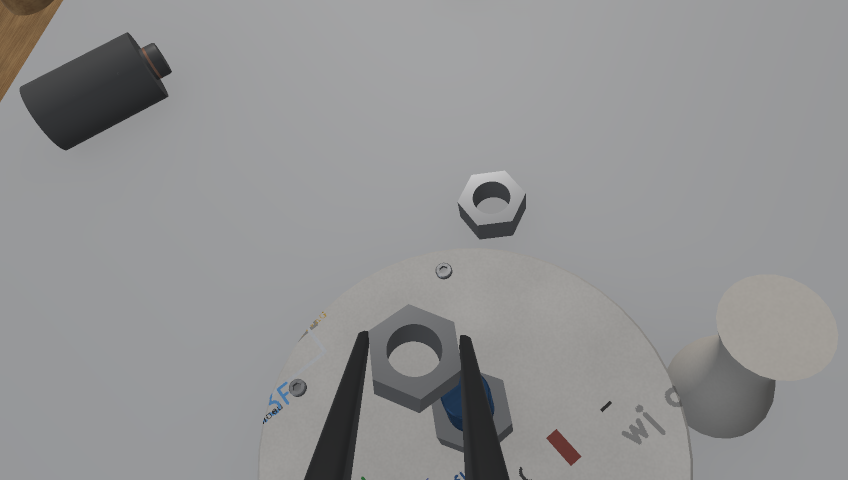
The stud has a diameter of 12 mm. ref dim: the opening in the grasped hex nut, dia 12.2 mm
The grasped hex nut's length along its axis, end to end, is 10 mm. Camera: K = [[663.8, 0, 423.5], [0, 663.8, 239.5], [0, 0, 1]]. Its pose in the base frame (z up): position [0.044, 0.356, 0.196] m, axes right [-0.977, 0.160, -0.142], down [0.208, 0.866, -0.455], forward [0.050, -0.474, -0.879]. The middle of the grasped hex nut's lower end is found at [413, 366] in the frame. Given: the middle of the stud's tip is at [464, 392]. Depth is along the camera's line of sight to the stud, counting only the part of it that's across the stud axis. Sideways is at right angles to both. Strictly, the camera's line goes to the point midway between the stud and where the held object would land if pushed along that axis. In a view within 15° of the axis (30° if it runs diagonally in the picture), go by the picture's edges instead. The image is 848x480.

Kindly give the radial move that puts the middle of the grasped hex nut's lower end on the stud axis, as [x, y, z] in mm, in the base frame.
[-10.2, 6.7, 0.0]

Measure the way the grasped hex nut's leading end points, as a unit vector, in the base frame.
[0.18, 0.03, -0.98]

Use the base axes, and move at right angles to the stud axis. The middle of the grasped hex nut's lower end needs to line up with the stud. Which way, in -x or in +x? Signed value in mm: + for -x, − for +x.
10.2

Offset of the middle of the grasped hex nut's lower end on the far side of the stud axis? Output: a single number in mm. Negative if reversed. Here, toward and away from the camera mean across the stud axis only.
9.0

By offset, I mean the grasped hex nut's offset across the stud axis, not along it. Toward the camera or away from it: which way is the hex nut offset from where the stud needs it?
Away

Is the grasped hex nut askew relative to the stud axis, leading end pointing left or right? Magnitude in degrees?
left, 10°

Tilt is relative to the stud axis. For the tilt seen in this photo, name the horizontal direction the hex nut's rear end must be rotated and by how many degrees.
Left, 10°
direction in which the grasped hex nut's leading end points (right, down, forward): [-0.03, 0.52, 0.86]
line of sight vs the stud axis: 15°
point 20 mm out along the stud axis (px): [456, 368]
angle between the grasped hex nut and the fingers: 57°
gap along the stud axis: 6.1 mm
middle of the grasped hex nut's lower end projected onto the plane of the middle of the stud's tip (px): [417, 373]
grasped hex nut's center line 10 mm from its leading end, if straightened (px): [406, 353]
